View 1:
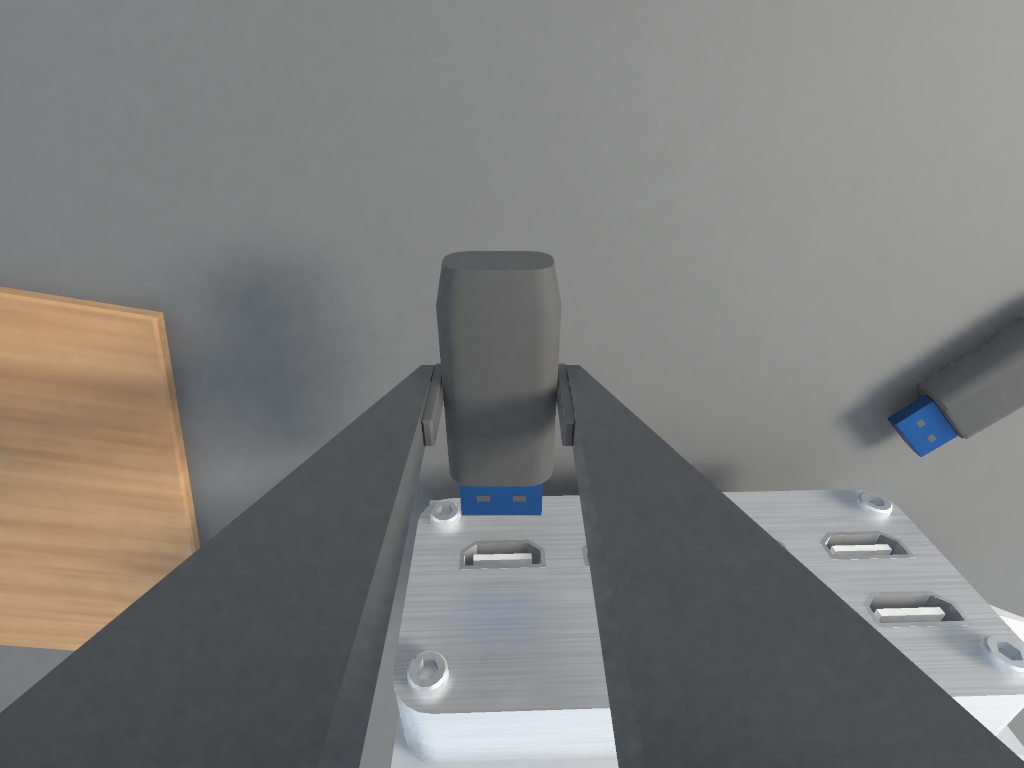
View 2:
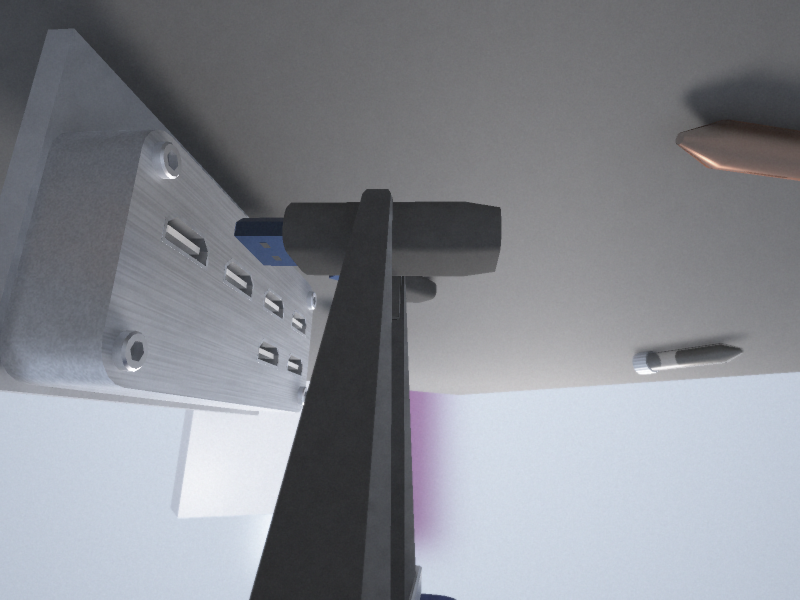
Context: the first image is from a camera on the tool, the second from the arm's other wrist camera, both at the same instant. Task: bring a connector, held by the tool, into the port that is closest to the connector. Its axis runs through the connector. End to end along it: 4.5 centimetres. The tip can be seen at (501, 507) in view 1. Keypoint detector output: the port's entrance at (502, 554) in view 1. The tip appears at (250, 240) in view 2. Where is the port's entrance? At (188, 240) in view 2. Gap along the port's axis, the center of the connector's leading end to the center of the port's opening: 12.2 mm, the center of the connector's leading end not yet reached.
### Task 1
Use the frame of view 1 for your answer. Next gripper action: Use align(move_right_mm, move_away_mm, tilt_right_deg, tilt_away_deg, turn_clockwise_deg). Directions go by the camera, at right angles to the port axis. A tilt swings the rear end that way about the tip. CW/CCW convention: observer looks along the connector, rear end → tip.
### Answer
align(0.0, 0.0, 0, 0, -2)
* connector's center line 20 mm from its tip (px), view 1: (500, 415)
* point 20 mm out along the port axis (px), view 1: (501, 474)
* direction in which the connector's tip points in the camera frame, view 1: [0.00, 0.85, 0.52]
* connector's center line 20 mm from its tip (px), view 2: (356, 240)
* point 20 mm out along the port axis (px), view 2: (291, 240)
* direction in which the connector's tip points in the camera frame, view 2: [-0.99, -0.01, 0.11]
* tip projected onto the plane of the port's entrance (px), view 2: (188, 240)
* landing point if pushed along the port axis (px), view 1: (502, 553)
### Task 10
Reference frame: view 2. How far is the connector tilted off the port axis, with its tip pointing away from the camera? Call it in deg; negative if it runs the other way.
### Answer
0
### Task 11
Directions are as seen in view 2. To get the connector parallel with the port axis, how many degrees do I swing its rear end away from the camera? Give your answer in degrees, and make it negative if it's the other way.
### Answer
0
